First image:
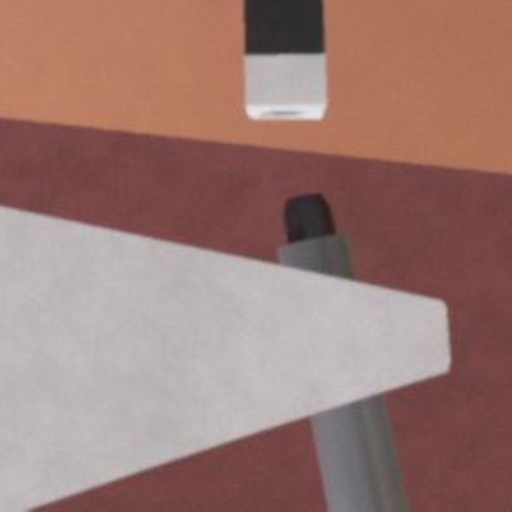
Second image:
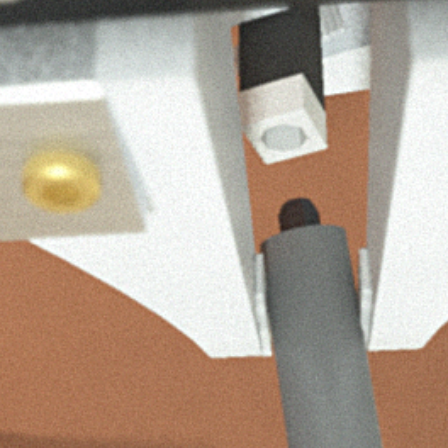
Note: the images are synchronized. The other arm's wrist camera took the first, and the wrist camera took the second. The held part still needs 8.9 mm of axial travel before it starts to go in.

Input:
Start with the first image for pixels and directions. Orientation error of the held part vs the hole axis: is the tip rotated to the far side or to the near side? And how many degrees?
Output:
3 deg to the far side
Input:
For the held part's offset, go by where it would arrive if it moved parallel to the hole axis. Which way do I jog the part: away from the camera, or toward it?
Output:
away
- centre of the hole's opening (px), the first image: (286, 114)
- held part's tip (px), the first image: (303, 196)
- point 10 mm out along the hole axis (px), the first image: (288, 208)
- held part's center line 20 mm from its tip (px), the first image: (344, 396)
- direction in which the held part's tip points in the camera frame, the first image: [-0.18, -0.93, 0.31]
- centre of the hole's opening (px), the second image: (284, 139)
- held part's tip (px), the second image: (296, 204)
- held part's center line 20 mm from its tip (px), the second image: (321, 358)
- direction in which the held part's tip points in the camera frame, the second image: [-0.12, -0.95, 0.30]
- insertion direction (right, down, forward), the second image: [0.00, -0.90, 0.43]
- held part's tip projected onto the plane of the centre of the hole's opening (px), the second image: (294, 145)
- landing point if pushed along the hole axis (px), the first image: (300, 113)
